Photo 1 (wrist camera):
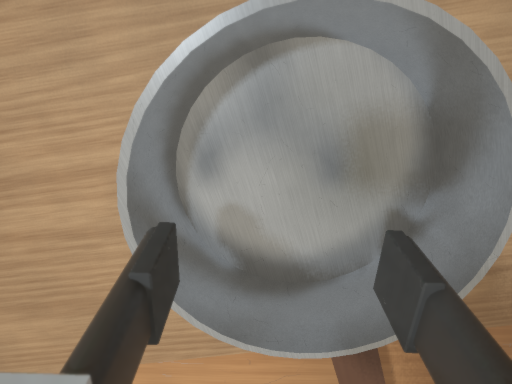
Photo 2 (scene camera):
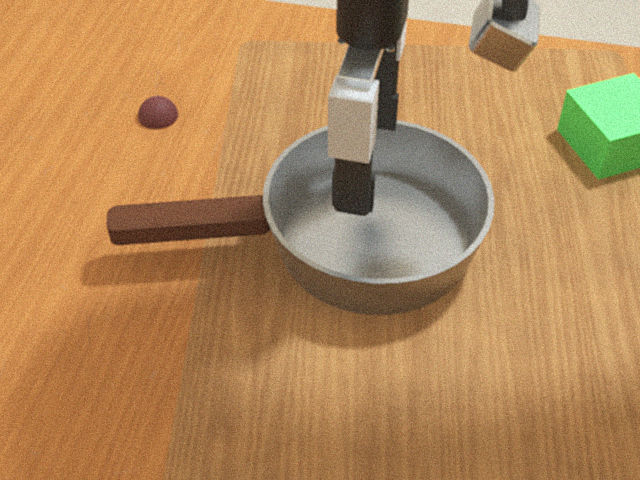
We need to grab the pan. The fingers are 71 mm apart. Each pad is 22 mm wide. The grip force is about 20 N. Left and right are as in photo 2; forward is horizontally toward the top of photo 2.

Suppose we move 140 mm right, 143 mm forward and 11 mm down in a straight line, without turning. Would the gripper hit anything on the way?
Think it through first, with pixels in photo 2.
Path of the gripper's tip: (365, 164) to (545, 43)
Height above the table: 52 mm to 42 mm
Nothing is in the way.
Answer: No.
